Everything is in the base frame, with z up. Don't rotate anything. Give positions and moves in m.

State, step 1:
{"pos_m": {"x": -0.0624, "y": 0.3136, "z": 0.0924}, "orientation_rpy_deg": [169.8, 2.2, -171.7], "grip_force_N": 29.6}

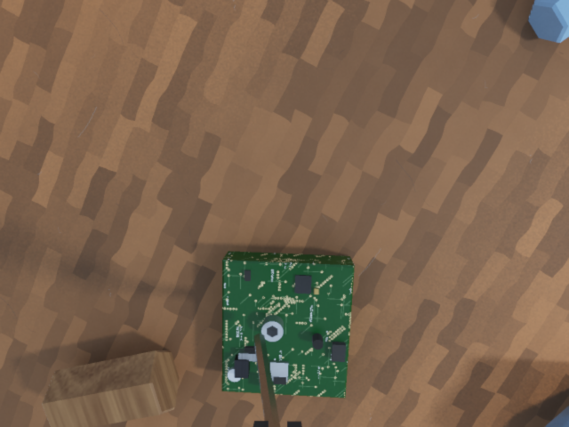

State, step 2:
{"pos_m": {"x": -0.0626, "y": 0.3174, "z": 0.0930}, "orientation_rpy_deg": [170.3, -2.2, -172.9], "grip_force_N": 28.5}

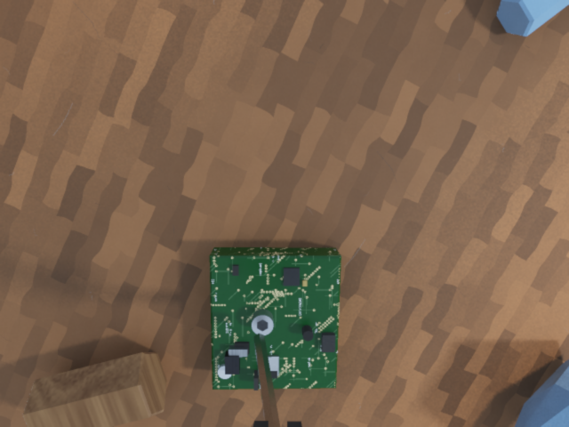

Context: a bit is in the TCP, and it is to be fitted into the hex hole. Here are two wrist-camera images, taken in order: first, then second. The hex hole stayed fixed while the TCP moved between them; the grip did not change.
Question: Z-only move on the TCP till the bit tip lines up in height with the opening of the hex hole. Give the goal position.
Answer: {"x": -0.0626, "y": 0.3174, "z": 0.0850}
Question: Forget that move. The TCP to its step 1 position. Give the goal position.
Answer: {"x": -0.0624, "y": 0.3136, "z": 0.0924}
